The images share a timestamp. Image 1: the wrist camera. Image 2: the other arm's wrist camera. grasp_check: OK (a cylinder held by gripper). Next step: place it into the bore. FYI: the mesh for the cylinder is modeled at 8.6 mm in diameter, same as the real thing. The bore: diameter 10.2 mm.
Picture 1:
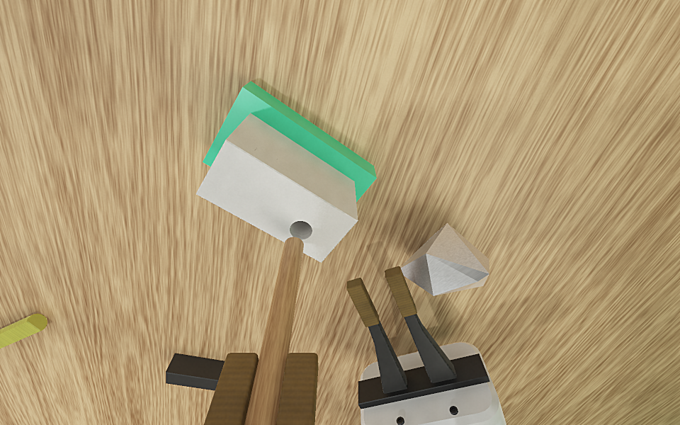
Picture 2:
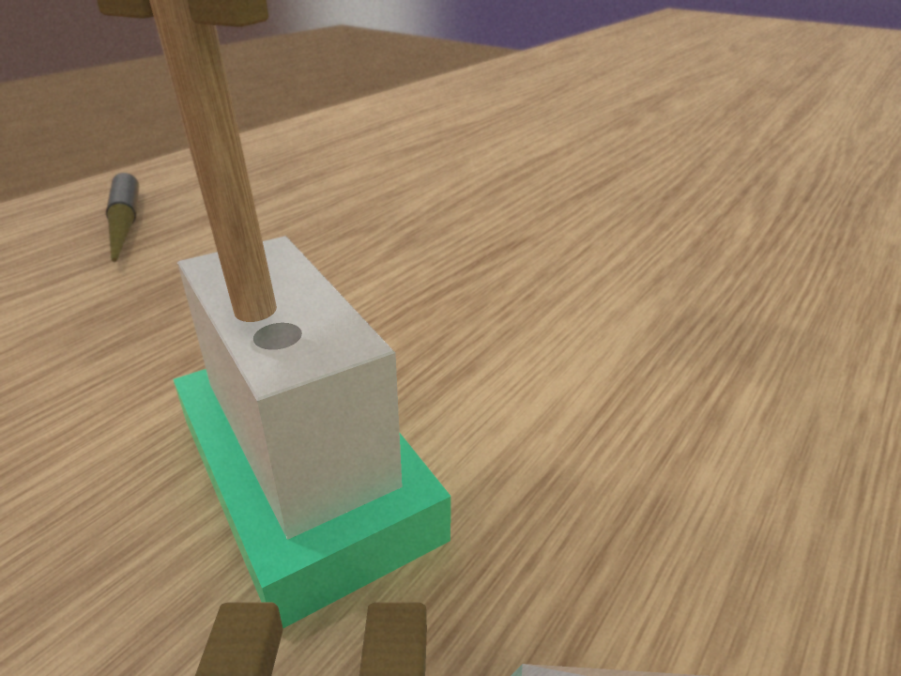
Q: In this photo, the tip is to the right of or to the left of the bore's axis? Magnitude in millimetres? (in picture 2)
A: left, 3 mm
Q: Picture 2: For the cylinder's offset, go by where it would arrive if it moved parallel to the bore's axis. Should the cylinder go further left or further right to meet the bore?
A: right
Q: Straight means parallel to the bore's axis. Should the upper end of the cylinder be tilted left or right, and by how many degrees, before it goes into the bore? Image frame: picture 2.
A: Right, 2 degrees
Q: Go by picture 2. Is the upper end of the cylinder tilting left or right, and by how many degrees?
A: Left, 2 degrees
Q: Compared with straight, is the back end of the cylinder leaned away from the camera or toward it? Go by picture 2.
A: Toward the camera
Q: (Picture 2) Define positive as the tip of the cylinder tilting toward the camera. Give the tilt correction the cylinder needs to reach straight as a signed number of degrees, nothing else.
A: 2
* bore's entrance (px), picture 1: (301, 230)
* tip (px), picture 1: (294, 244)
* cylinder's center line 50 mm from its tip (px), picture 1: (275, 346)
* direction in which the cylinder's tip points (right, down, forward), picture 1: [0.00, -0.55, 0.83]
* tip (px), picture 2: (255, 309)
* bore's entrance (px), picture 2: (277, 335)
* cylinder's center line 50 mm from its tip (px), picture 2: (192, 48)
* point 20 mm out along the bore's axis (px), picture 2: (262, 251)
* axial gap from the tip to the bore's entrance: 7 mm
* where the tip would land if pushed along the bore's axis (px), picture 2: (261, 339)
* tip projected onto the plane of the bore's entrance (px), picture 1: (296, 235)
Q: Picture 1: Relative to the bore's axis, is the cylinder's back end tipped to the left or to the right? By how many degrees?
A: right, 1°
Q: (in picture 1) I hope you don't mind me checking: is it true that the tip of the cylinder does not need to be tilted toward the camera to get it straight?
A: Yes
